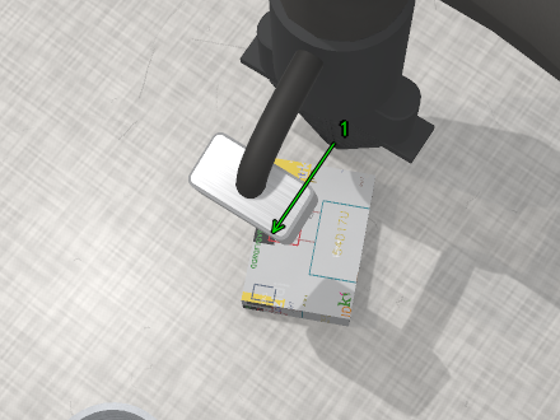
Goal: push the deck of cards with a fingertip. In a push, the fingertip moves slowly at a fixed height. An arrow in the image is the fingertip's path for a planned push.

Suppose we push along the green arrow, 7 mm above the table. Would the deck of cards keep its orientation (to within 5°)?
No

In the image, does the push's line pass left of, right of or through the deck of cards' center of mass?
Left of it

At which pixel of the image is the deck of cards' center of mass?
(309, 241)

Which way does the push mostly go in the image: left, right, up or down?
down

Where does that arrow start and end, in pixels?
From (333, 143) to (273, 231)
